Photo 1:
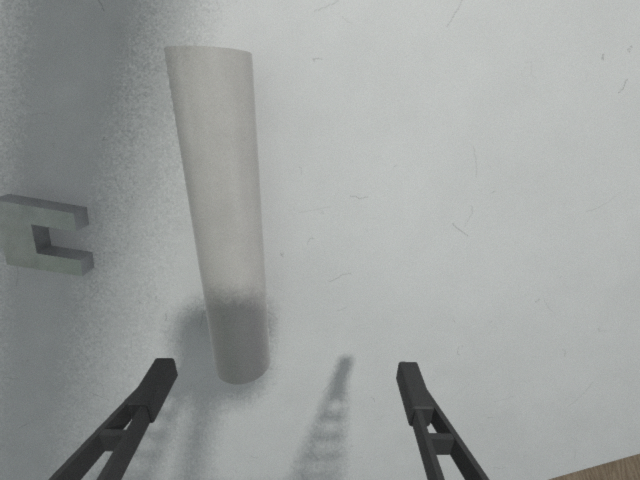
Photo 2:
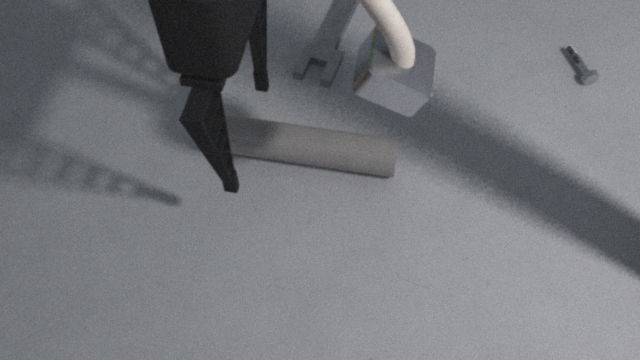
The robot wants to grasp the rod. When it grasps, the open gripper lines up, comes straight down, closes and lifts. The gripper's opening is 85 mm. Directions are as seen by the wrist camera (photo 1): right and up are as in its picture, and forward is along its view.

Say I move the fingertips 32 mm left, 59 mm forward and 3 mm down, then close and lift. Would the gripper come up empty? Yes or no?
No
